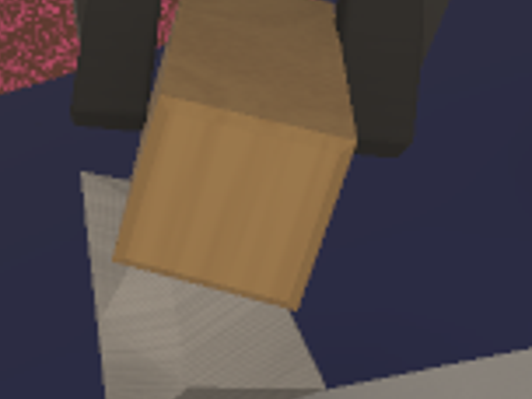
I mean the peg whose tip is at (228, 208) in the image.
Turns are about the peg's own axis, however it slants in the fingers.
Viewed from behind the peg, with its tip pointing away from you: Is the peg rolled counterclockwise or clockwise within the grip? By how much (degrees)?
8° counterclockwise
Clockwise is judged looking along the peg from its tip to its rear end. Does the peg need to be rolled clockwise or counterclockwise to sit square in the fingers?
counterclockwise
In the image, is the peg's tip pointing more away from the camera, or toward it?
toward
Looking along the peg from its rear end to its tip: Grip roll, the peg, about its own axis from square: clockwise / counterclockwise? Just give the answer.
counterclockwise
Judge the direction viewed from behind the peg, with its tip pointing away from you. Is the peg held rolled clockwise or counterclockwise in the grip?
counterclockwise
